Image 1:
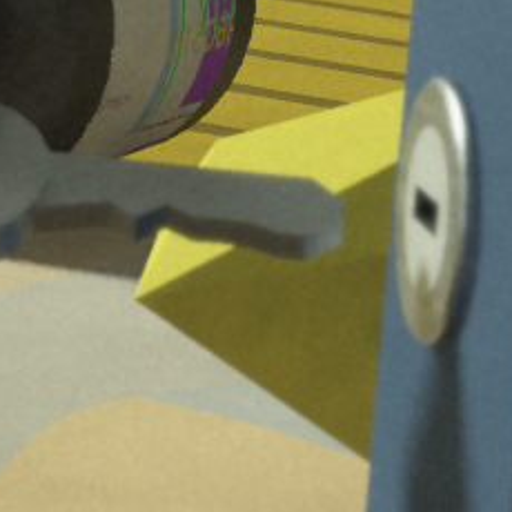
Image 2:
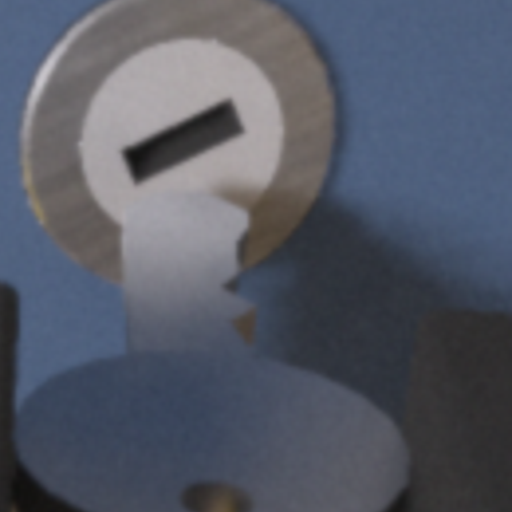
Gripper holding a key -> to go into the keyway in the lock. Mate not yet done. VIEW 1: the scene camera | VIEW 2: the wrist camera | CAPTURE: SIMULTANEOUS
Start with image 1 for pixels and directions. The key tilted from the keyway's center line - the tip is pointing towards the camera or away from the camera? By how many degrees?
Towards, 14 degrees
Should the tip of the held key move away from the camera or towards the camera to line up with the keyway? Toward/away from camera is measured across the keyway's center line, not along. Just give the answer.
Towards
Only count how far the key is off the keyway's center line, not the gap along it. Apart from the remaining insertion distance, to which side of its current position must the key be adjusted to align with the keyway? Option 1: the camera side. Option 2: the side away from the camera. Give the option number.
1
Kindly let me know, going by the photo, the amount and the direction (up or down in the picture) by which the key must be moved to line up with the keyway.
Up, 1.3 mm
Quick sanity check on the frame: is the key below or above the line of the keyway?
Below
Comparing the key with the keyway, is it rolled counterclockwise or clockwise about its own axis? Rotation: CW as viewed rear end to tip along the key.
Clockwise
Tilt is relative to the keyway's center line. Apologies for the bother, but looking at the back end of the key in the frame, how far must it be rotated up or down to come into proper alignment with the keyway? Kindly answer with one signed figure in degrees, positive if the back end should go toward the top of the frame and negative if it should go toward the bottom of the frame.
-3°
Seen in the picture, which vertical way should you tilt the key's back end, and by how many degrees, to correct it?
Down, 3°
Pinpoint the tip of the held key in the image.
[343, 223]
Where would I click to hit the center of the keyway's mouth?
[426, 210]
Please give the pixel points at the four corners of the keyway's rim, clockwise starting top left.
[416, 183], [439, 204], [436, 239], [413, 216]
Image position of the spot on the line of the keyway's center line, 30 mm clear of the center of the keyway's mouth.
[64, 195]
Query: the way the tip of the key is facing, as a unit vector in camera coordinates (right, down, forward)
[0.99, 0.10, 0.05]
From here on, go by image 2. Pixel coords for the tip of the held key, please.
[185, 209]
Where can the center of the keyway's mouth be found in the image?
[182, 141]
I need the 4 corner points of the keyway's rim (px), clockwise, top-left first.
[119, 150], [231, 96], [245, 132], [134, 186]
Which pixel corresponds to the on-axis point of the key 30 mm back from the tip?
[204, 422]
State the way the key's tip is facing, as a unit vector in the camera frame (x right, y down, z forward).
[-0.03, -0.48, 0.88]
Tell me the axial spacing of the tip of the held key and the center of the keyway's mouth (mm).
6.4 mm
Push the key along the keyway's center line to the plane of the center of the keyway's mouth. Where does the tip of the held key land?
[160, 179]
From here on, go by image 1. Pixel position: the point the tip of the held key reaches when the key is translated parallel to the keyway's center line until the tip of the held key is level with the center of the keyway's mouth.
[417, 226]
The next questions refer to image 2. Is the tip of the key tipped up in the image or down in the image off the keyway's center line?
Up
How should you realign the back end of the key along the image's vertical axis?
Tilt it up
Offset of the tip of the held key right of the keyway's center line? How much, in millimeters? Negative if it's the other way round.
-1.6
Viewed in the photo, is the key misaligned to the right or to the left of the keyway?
Left
